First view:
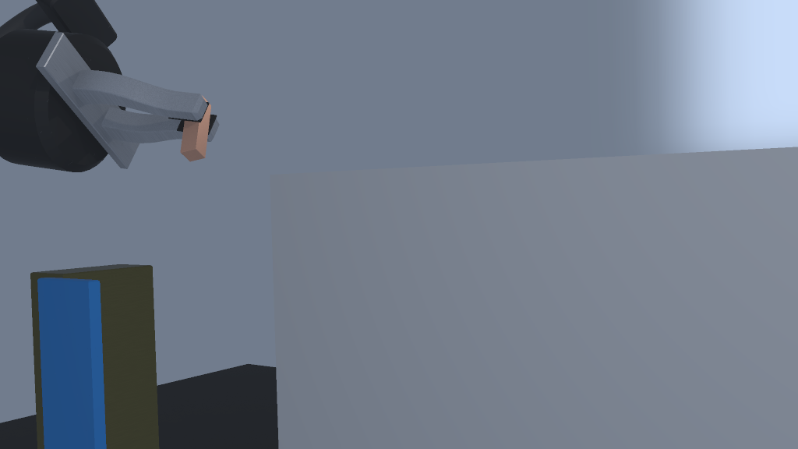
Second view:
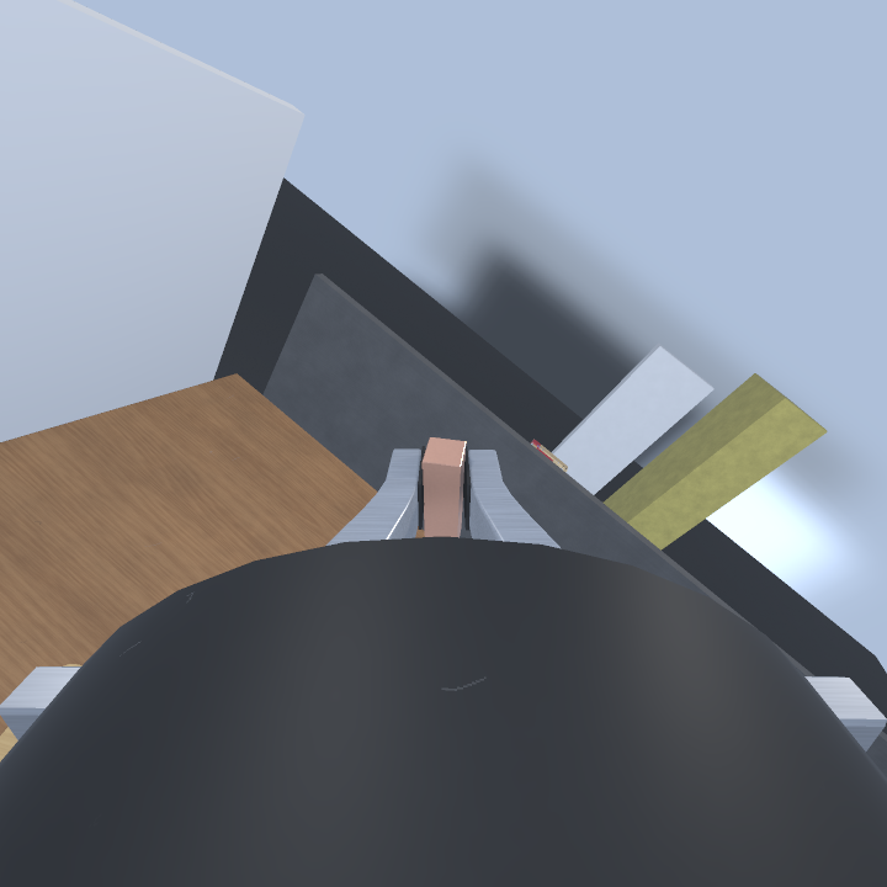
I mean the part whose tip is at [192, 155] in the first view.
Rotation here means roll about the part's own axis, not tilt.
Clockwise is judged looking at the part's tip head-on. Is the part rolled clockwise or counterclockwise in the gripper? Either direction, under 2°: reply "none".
Counterclockwise

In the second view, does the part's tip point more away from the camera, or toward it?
Away

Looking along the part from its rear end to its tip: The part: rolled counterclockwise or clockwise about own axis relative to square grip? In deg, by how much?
Clockwise, 9.6°

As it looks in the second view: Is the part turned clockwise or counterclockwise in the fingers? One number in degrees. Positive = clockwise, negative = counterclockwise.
9.6
